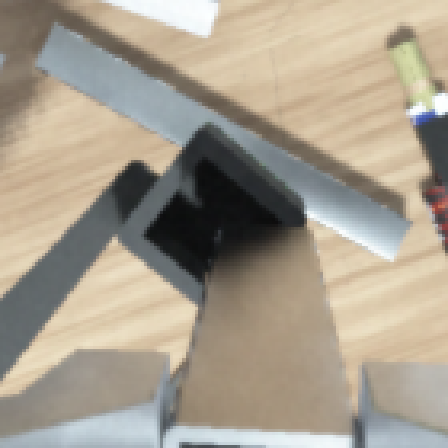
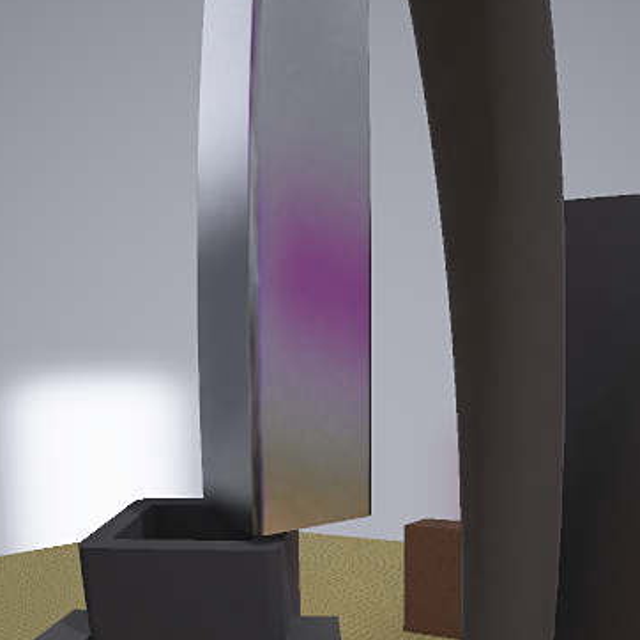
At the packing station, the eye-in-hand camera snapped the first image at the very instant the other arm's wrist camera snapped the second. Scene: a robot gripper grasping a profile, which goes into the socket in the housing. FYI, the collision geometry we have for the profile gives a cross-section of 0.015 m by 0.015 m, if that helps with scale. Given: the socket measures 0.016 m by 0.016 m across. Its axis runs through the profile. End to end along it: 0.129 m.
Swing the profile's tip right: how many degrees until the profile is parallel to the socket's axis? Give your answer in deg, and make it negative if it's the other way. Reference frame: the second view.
0
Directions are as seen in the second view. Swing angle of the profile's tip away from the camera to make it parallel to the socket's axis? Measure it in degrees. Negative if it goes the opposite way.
0
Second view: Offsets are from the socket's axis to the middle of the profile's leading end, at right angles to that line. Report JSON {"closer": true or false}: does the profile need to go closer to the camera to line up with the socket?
{"closer": false}
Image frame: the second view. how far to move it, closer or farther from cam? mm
farther, 2 mm
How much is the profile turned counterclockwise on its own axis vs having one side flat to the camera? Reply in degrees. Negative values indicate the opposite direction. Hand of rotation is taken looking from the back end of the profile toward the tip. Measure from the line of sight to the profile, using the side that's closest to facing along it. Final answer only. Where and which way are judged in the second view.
29
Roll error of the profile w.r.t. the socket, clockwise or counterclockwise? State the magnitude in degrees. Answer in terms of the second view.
36 deg counterclockwise
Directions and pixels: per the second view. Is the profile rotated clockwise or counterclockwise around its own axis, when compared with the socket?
counterclockwise
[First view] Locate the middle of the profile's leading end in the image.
[263, 272]
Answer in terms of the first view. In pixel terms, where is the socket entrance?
[212, 228]
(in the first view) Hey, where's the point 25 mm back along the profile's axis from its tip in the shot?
[263, 298]
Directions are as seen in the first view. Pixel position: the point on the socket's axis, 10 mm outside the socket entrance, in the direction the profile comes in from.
[209, 236]
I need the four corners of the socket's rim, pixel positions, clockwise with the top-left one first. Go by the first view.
[204, 155], [282, 221], [219, 299], [141, 235]
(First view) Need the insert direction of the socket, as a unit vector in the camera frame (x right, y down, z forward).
[-0.02, -0.33, 0.94]
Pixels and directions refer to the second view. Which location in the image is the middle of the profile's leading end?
[284, 511]
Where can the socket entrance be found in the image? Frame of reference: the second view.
[196, 520]
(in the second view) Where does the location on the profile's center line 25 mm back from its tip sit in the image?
[281, 293]
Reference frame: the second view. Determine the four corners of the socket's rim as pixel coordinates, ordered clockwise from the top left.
[111, 539], [152, 503], [271, 504], [252, 540]
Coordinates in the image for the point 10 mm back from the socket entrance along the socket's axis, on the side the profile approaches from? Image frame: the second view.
[192, 436]
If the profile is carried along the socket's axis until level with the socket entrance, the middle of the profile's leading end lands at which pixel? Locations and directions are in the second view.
[285, 520]
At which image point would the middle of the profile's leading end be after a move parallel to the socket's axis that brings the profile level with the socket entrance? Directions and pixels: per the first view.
[263, 271]
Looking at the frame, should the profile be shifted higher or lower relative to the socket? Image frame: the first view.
Higher
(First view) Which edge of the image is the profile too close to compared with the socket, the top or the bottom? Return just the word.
bottom
